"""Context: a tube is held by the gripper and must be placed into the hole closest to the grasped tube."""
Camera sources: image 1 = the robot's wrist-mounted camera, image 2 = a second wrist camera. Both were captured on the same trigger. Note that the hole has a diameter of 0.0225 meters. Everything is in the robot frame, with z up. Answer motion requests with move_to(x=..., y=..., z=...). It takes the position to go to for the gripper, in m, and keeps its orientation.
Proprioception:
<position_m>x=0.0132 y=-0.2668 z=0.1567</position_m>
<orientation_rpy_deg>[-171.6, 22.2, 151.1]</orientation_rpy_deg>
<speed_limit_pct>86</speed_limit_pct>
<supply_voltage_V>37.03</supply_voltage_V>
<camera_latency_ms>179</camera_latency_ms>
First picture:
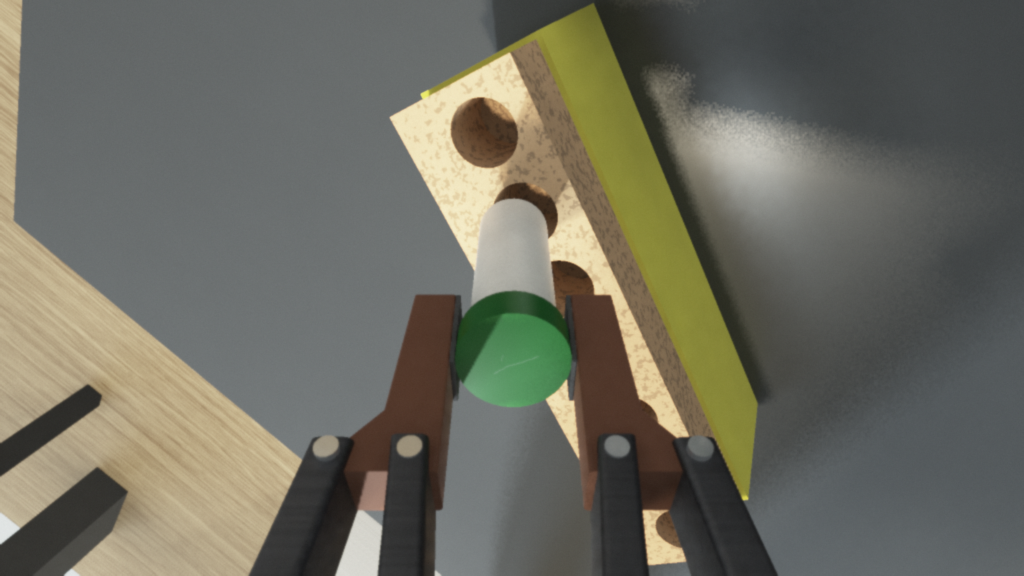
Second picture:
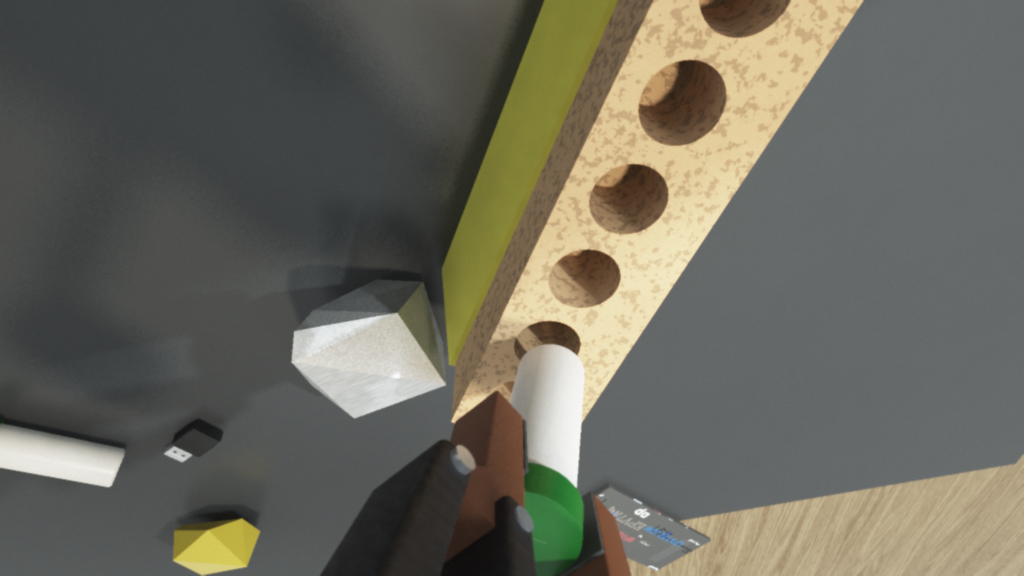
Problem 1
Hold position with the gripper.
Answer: move_to(x=0.0132, y=-0.2668, z=0.1567)
